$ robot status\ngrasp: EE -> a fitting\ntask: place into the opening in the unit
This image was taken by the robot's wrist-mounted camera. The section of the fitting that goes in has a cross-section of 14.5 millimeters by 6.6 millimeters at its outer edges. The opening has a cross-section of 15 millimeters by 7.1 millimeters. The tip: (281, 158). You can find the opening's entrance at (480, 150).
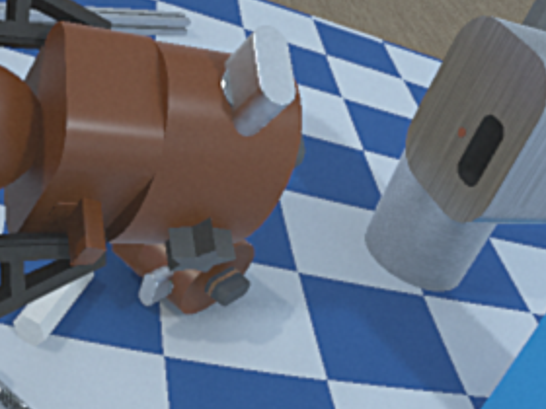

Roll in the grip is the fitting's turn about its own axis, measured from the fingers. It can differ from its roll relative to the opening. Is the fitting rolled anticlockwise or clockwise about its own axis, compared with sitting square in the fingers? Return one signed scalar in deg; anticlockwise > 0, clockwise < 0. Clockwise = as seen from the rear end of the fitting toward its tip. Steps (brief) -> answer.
Across its tip, its midline runs from (278, 141) to (284, 176)
Square in the fingers, that would run from (283, 139) to (280, 178)
So it's rolled about 26° anticlockwise
=> 26

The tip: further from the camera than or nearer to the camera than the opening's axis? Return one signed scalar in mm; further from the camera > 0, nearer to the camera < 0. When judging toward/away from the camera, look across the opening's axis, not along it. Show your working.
Tip at (281, 158), opening at (480, 150)
Gap along the axis ≈ 43.3 mm
Pushed straight in, it lands at (469, 174)
Its miss has a component of 8.0 px further from the camera
Scale that way ≈ 3.62 px/mm
Offset = 8.0 / 3.62 = 2.2 mm
=> 2.2

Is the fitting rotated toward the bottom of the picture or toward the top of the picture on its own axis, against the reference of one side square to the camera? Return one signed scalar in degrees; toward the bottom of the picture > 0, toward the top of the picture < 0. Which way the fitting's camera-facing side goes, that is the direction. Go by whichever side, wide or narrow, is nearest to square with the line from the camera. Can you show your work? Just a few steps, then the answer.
Across its tip, its midline runs from (278, 141) to (284, 176)
Square to the camera, that would run from (283, 139) to (280, 178)
So it's rolled about 27° toward the top of the picture
=> -27

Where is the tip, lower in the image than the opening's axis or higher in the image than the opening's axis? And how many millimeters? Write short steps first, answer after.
Tip at (281, 158), opening at (480, 150)
Gap along the axis ≈ 43.3 mm
Pushed straight in, it lands at (469, 174)
Its miss has a component of 24.5 px toward the bottom of the picture
Scale that way ≈ 5.11 px/mm
Offset = 24.5 / 5.11 = 4.8 mm
=> Lower, 4.8 mm

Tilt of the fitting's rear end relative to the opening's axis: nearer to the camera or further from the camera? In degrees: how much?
0°

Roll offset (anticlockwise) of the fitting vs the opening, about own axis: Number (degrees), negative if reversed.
-30

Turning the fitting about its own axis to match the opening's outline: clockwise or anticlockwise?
Anticlockwise
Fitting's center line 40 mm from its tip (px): (44, 136)
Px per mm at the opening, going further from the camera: 3.7
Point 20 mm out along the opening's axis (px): (401, 142)
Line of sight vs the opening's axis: 45°
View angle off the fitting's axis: 58°
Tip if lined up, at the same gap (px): (291, 129)
